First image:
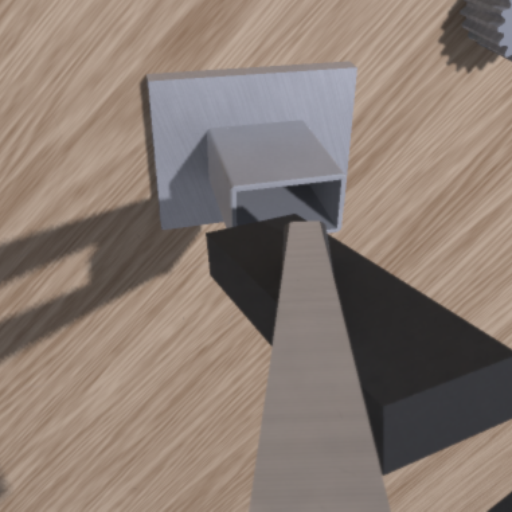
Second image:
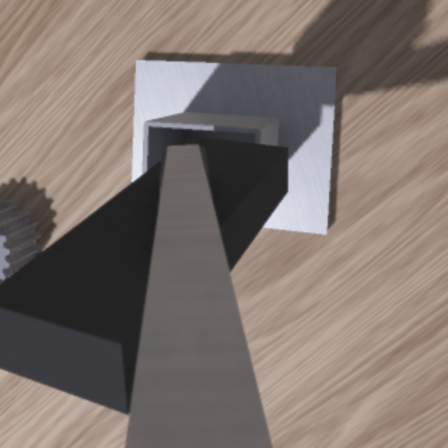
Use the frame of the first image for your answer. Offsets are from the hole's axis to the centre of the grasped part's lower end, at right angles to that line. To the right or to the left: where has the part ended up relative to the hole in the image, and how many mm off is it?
To the left, 12.9 mm
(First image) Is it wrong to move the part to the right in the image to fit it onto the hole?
No
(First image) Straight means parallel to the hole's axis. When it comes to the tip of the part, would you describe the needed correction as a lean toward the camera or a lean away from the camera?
Toward
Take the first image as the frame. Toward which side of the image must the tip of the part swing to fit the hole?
Right
